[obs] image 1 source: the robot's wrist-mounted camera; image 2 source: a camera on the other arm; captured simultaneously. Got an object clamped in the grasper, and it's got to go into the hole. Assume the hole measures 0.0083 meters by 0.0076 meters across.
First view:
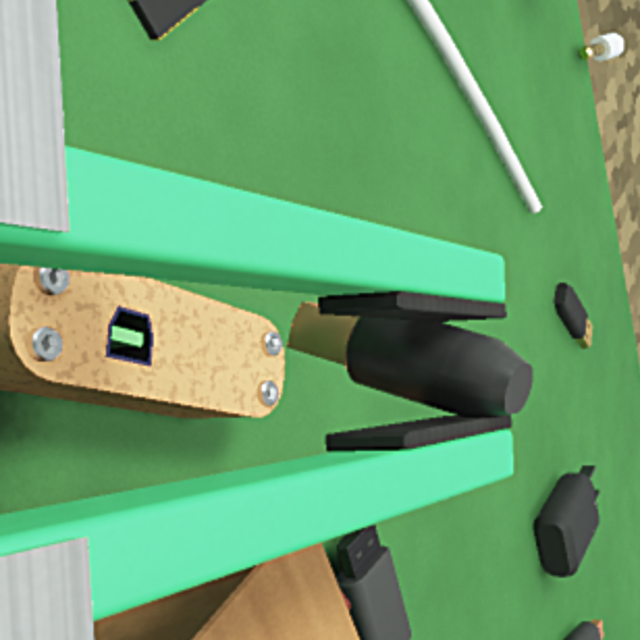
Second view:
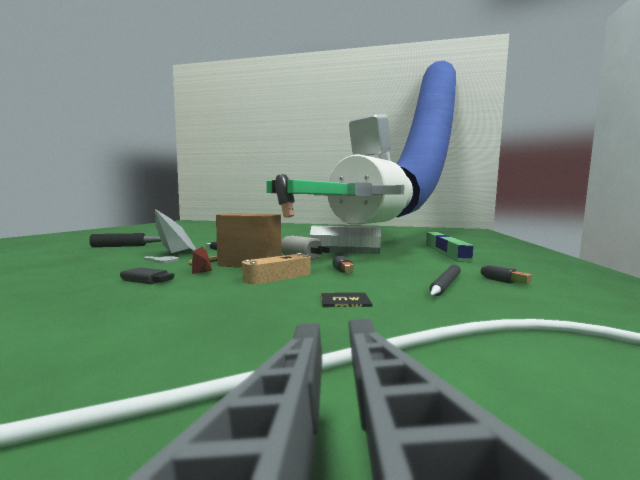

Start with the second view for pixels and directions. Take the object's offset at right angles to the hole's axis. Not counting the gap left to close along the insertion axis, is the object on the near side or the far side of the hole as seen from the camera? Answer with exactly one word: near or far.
far

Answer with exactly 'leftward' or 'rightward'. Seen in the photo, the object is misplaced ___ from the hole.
rightward

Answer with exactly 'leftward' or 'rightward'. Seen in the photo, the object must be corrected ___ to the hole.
leftward

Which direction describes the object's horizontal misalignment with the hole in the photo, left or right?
Right

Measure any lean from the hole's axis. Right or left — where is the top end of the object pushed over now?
It is pushed over to the left.

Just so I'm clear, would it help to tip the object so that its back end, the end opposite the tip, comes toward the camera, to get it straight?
Yes

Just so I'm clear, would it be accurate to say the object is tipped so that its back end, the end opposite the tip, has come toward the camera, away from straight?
No

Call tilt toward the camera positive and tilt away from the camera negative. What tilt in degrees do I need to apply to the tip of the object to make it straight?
-14°
